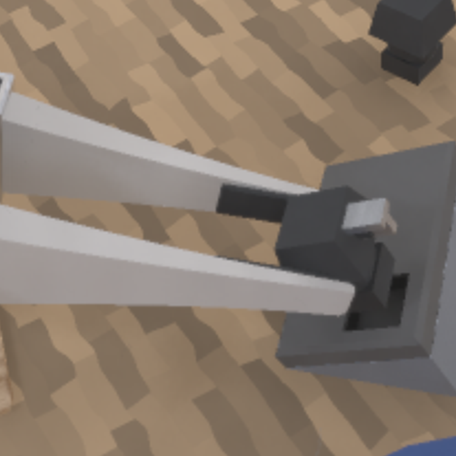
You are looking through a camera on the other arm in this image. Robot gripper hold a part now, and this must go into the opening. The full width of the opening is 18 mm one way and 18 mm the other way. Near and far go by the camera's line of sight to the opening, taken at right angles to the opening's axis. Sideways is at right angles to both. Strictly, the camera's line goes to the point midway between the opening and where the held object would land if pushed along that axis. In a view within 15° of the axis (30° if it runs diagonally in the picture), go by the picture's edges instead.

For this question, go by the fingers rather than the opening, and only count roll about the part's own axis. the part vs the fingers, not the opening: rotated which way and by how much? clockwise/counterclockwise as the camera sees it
clockwise, 13°

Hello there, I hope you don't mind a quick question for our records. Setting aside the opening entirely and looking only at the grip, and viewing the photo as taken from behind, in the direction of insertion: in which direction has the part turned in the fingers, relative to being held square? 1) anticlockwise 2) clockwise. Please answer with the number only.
2

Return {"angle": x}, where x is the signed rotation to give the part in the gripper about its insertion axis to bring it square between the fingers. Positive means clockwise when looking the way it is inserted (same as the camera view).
{"angle": -13}
